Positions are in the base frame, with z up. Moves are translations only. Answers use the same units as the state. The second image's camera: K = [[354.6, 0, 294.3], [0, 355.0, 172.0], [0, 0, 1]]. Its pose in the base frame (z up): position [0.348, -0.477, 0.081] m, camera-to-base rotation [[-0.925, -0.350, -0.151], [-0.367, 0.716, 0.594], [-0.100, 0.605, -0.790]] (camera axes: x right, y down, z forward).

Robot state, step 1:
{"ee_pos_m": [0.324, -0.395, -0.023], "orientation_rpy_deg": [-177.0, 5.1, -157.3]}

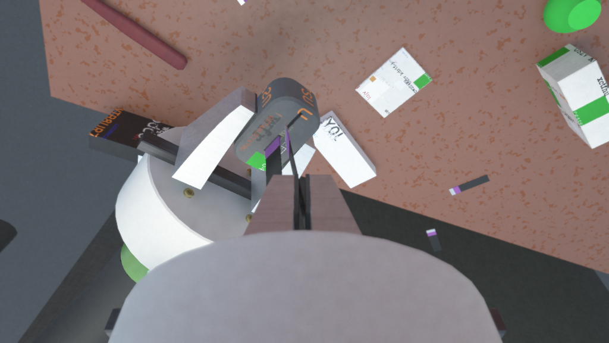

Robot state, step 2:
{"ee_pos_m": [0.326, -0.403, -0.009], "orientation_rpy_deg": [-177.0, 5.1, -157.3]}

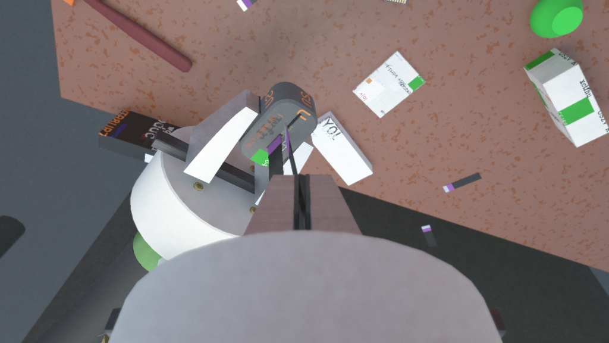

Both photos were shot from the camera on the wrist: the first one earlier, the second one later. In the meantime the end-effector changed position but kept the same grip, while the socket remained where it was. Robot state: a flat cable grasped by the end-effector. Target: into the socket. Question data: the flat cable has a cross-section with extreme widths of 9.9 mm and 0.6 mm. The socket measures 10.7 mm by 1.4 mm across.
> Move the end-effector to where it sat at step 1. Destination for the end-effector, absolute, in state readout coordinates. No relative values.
[0.324, -0.395, -0.023]
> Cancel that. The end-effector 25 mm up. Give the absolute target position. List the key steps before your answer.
Now at [0.326, -0.403, -0.009]
Move by [0.000, 0.000, 0.025]
x: 0.326 + 0.000 = 0.326
y: -0.403 + 0.000 = -0.403
z: -0.009 + 0.025 = 0.016
So: [0.326, -0.403, 0.016]
